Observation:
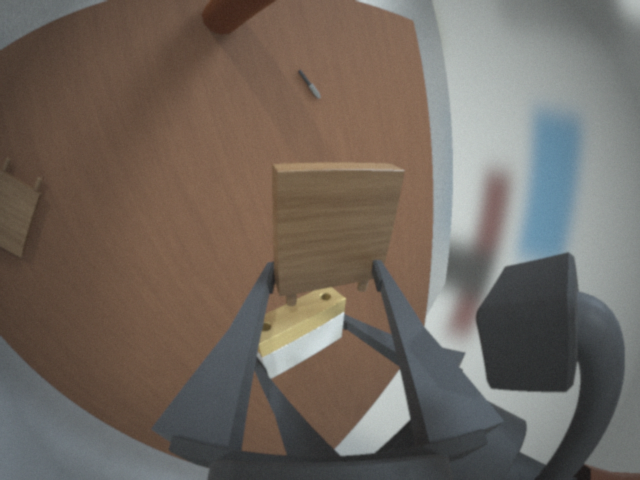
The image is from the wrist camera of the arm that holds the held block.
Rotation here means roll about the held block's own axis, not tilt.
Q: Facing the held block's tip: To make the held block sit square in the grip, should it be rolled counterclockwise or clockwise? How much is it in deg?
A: 19° counterclockwise
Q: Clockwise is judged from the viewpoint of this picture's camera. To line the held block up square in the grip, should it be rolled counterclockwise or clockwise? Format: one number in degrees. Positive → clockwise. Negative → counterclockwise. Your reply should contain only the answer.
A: 19
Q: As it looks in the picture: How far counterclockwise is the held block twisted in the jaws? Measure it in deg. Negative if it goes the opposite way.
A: 19
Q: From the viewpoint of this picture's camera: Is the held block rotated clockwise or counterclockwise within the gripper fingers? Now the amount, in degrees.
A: 19° counterclockwise
